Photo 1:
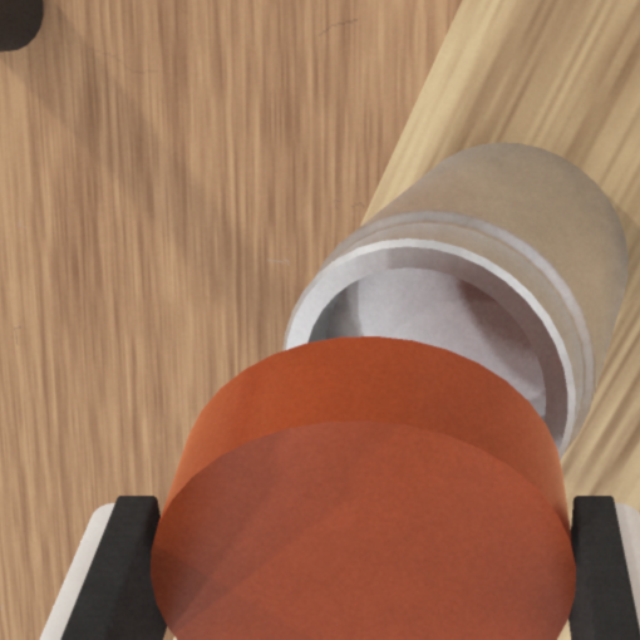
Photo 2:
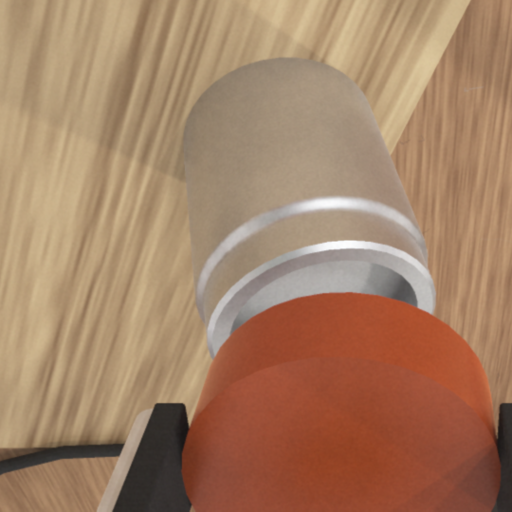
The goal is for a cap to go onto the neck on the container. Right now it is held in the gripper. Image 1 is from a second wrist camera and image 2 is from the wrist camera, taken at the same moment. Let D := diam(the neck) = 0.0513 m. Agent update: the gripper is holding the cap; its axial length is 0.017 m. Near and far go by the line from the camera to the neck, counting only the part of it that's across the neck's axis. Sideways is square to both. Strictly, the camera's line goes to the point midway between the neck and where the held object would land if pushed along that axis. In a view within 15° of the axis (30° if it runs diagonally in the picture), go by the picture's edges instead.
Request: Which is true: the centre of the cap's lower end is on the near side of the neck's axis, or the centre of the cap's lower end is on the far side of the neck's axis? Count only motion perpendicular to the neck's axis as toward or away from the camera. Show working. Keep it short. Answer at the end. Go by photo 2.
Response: Photo 2: leading end at x=348, y=406, neck at x=326, y=327
Photo 1: leading end at x=372, y=490, neck at x=421, y=388
Let g be the gap along the axis, d the offset away from photo 2's camera, and s the offset to the right in photo 2
s ≈ 0.5 mm
In photo 2 it looks 15.6 mm out along the axis: 0.79 g + 0.61 d = 15.6
In photo 1 it looks 15.8 mm out along the axis: 0.51 g - 0.69 d + 0.5 s = 15.8
Solving: g = 23.7 mm, d = -5.1 mm
Answer: near side
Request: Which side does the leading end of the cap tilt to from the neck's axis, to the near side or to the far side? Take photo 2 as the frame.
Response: far side
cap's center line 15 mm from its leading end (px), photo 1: x=365, y=574
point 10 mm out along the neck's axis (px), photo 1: x=402, y=416
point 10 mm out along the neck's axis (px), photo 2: x=335, y=365
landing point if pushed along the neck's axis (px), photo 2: x=325, y=313
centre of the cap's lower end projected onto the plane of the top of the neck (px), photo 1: x=420, y=415
